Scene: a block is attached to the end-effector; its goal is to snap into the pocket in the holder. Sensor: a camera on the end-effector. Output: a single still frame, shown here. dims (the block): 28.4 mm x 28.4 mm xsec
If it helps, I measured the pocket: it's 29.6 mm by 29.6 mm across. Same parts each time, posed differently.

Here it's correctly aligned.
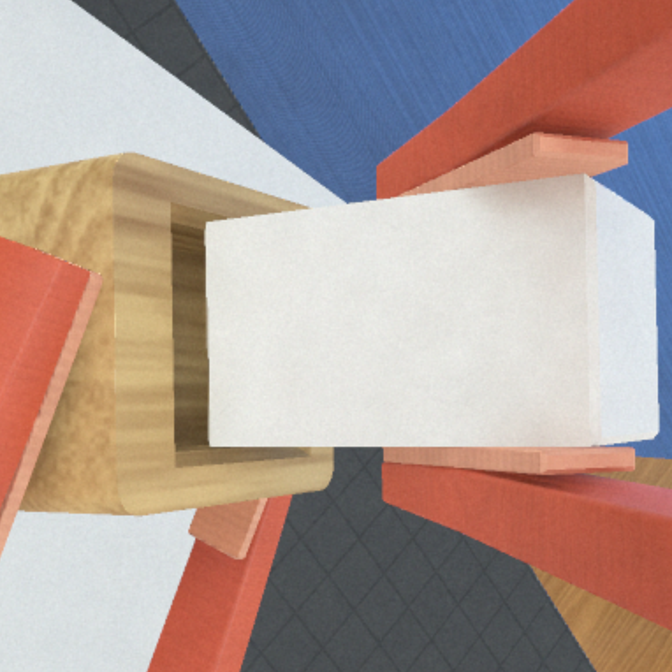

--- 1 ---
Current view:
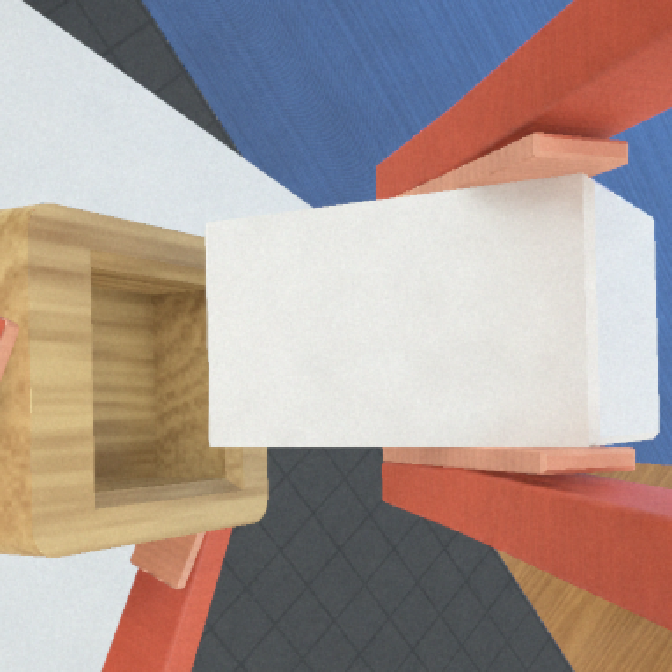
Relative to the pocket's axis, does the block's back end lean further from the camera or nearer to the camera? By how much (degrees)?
0 degrees
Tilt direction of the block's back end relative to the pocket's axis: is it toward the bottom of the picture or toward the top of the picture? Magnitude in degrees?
0 degrees
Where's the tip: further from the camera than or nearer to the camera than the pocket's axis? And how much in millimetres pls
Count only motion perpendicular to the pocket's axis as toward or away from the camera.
further, 3.0 mm
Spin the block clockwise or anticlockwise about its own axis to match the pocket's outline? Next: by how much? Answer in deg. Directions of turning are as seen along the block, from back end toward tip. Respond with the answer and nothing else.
0 degrees
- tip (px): (264, 340)
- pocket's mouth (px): (174, 381)
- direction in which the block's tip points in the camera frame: [-0.87, 0.02, 0.50]

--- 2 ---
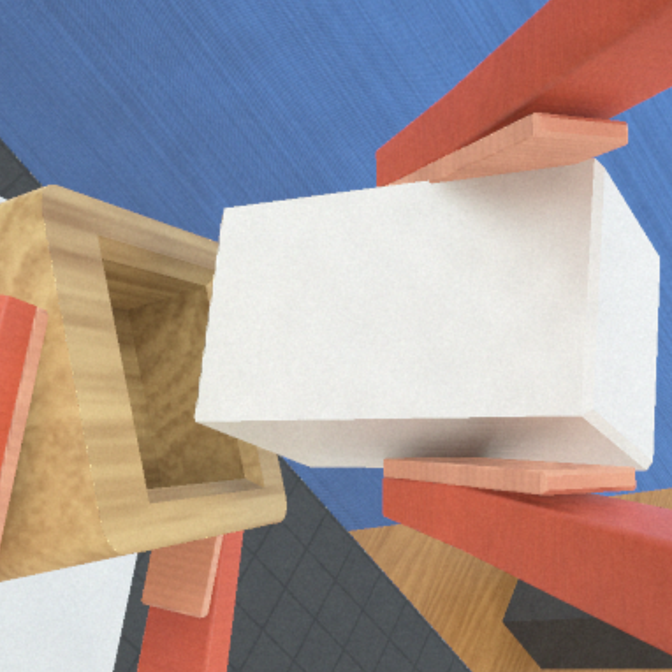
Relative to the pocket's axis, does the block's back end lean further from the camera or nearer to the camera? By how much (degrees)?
nearer, 11 degrees
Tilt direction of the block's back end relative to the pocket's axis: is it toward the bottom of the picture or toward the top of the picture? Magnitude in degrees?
down, 10 degrees
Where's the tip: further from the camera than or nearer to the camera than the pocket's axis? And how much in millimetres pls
further, 6.3 mm
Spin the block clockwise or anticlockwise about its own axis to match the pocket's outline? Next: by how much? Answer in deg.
anticlockwise, 14 degrees
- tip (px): (264, 345)
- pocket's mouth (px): (189, 373)
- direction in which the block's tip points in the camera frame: [-0.87, 0.02, 0.49]

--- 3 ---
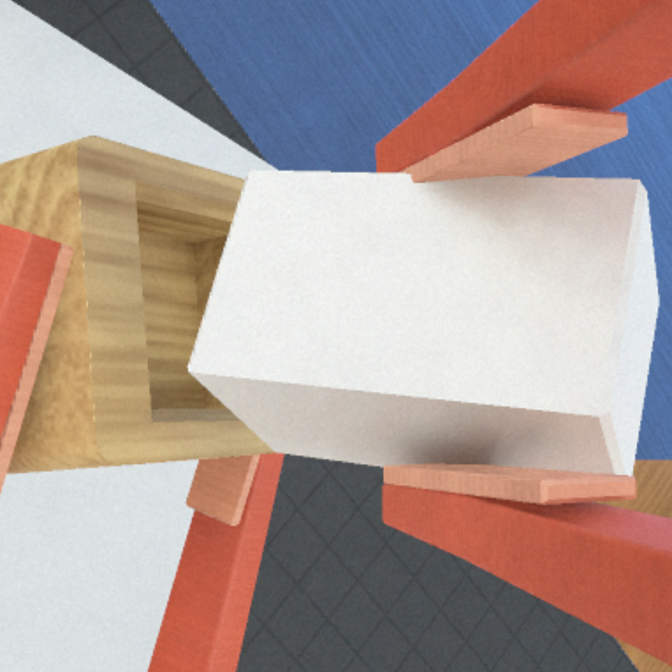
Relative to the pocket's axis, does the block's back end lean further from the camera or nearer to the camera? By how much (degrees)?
further, 7 degrees
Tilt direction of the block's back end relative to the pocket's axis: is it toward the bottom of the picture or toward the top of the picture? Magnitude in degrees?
down, 13 degrees
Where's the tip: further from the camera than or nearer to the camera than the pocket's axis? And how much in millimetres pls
nearer, 10.4 mm
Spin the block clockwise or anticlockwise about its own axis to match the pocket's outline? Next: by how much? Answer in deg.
anticlockwise, 23 degrees
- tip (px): (257, 318)
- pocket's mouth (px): (218, 309)
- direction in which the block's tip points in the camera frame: [-0.92, -0.10, 0.38]

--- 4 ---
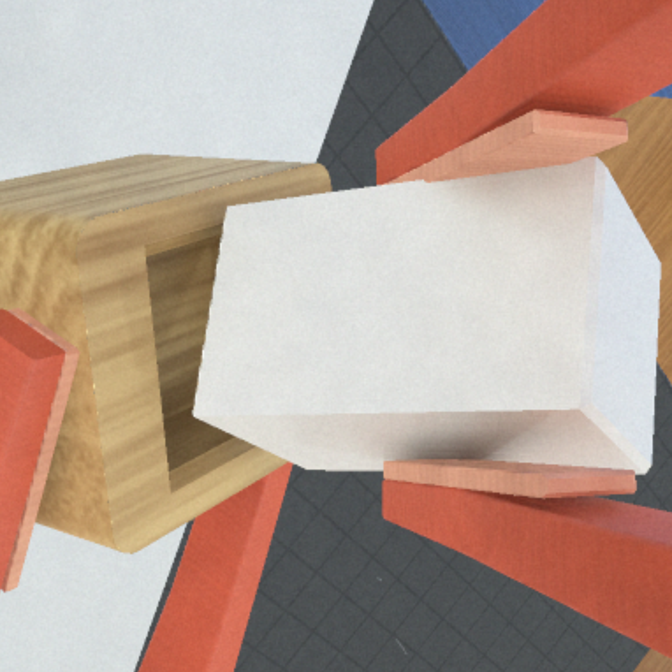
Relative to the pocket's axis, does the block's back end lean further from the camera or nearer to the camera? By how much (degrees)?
further, 3 degrees
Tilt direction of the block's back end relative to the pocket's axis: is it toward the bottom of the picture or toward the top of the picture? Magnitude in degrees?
up, 11 degrees
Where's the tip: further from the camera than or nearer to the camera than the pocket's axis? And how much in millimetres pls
further, 0.5 mm
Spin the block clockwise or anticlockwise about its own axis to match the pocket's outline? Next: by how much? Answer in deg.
anticlockwise, 35 degrees
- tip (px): (264, 345)
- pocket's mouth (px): (240, 339)
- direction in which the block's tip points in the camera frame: [-0.87, 0.02, 0.49]

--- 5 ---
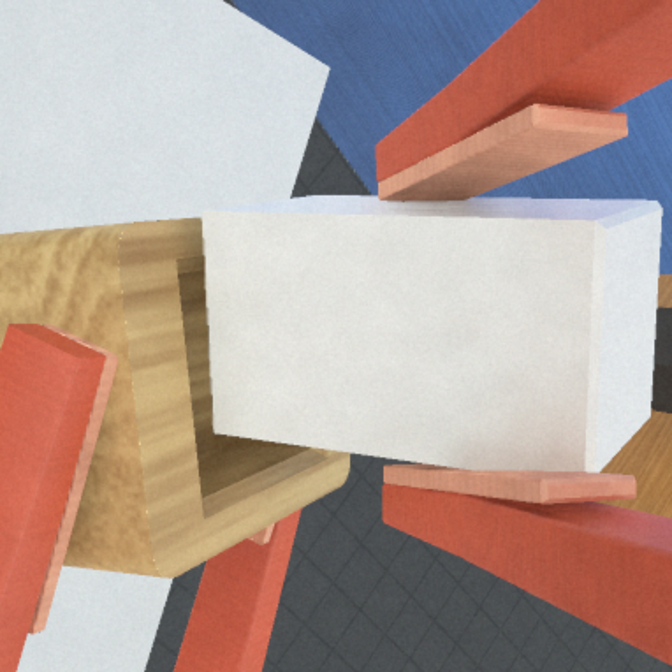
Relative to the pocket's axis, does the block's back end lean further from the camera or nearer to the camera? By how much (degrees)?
further, 1 degree
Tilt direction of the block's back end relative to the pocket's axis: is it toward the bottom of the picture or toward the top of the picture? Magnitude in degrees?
down, 5 degrees
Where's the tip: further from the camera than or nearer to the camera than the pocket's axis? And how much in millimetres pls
nearer, 1.5 mm
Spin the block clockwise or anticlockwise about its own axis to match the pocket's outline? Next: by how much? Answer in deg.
clockwise, 2 degrees
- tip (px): (262, 306)
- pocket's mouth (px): (261, 370)
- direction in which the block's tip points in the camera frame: [-0.88, -0.10, 0.47]

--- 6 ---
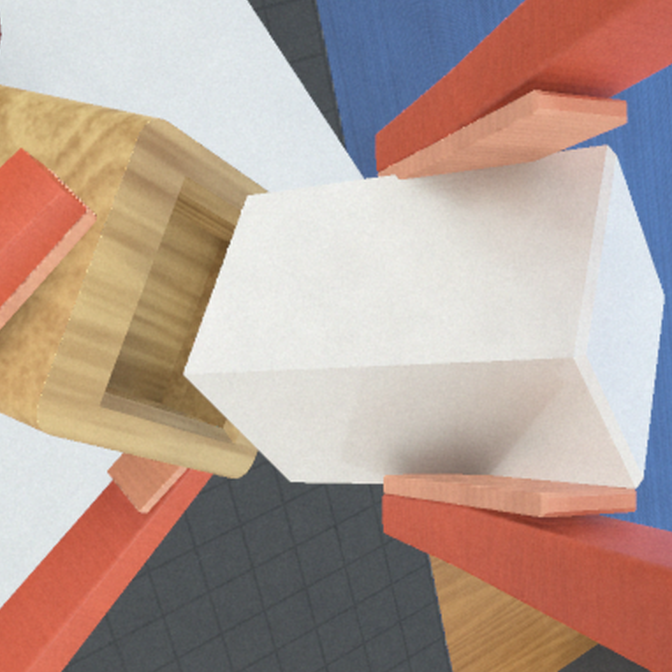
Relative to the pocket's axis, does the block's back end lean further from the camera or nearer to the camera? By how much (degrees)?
0 degrees
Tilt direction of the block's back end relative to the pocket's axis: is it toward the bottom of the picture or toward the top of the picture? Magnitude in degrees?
up, 18 degrees
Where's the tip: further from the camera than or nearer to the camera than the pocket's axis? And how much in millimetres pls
nearer, 5.5 mm
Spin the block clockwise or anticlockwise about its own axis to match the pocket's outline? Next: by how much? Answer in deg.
anticlockwise, 20 degrees
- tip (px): (264, 343)
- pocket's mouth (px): (212, 322)
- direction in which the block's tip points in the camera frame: [-0.87, 0.02, 0.49]
